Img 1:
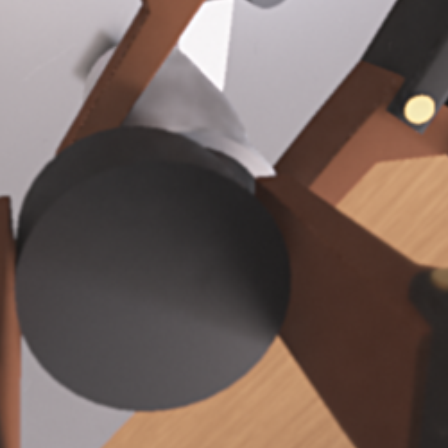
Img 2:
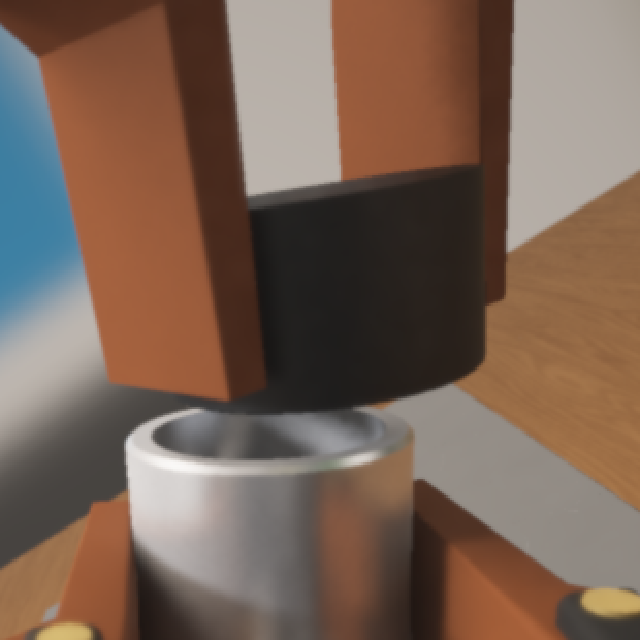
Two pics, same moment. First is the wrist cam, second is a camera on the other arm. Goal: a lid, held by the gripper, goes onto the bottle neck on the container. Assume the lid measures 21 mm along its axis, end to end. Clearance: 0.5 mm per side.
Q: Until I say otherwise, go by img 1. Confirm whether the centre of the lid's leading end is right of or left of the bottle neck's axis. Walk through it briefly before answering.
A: Leading end at (130, 237), bottle neck at (184, 224)
Gap along the axis ≈ 5.7 mm
Pushed straight on, it lands at (129, 225)
Its miss has a component of 54.7 px left
Scale that way ≈ 5.86 px/mm
Offset = 54.7 / 5.86 = 9.3 mm
=> Left
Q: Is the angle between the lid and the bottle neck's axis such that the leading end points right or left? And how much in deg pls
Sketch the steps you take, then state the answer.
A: Leading end at (130, 237)
20 mm back along its center line: (150, 290)
If it were straight, that would be at (137, 290)
The difference has a component of 13.2 px right
At about 7.21 px/mm, that's 13.2 / 7.21 = 1.8 mm
Its tail end leans asin(1.8 / 20) = 5° that way, so its leading end points left
=> Left, 5°
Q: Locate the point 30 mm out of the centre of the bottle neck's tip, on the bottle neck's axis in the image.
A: (211, 302)
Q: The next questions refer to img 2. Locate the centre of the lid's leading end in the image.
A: (319, 369)
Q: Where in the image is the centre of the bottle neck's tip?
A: (265, 428)
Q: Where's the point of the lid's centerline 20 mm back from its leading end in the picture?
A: (306, 202)
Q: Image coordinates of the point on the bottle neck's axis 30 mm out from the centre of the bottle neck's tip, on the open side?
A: (258, 163)
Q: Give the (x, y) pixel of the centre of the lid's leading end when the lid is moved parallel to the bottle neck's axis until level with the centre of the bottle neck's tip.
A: (319, 414)
